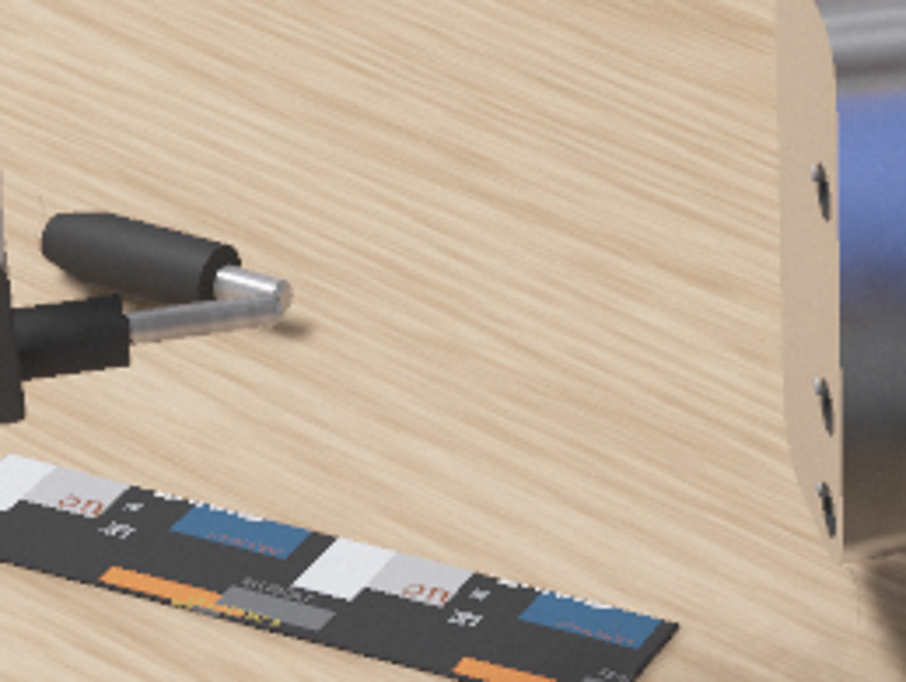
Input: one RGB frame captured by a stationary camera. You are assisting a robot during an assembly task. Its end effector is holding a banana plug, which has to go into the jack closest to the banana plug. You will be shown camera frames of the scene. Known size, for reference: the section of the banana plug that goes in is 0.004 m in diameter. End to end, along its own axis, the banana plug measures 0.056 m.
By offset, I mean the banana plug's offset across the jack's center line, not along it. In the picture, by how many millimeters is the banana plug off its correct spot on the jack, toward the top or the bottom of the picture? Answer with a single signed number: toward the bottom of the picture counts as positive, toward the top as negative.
+5.7 mm

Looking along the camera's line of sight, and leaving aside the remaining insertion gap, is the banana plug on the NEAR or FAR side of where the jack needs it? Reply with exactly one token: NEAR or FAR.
NEAR

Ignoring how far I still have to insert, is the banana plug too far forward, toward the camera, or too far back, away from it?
It's too far forward.
